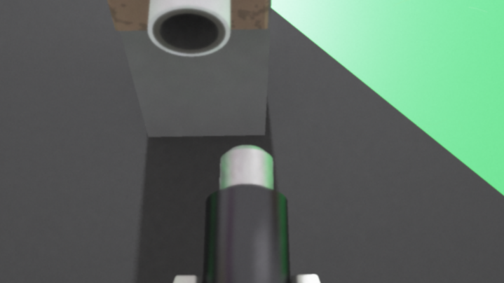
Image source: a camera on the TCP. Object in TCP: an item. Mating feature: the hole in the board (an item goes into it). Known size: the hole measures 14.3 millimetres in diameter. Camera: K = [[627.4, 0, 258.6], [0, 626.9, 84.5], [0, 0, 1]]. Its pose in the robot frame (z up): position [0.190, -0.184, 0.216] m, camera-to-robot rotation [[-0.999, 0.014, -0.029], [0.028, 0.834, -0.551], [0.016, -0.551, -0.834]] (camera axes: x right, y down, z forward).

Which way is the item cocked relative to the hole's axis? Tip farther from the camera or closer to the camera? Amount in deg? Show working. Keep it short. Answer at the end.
Tip at (246,153)
30 mm back along its center line: (246,264)
If it were straight, that would be at (248,264)
The difference has a component of 0.1 px farther from the camera
At about 1.31 px/mm, that's 0.1 / 1.31 = 0.1 mm
Its rear end leans asin(0.1 / 30) = 0° that way
=> 0 deg
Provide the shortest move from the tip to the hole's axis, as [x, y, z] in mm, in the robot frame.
[13.6, 0.0, 30.2]
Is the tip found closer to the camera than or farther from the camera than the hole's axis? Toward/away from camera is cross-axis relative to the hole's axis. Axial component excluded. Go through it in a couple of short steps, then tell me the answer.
Tip at (246,153), hole at (189,32)
Gap along the axis ≈ 17.7 mm
Pushed straight in, it lands at (245,97)
Its miss has a component of 64.7 px farther from the camera
Scale that way ≈ 2.18 px/mm
Offset = 64.7 / 2.18 = 29.7 mm
=> farther
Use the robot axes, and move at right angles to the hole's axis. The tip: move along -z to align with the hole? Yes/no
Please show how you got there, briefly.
Move right ≈ -14.8 mm, along [-1.00, 0.00, -0.04]
Move farther from the camera ≈ -29.6 mm, along [0.04, 0.00, -1.00]
z: -14.8 × -0.04 + -29.6 × -1.0 = 30.2 mm
=> no
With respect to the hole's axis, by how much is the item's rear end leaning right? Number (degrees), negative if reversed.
-1
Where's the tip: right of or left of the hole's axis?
right
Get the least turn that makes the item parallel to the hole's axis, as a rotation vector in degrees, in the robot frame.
[0, 0, 1]
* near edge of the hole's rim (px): (188,13)
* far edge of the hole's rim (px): (190,49)
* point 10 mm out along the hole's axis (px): (187,65)
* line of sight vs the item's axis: 63 deg
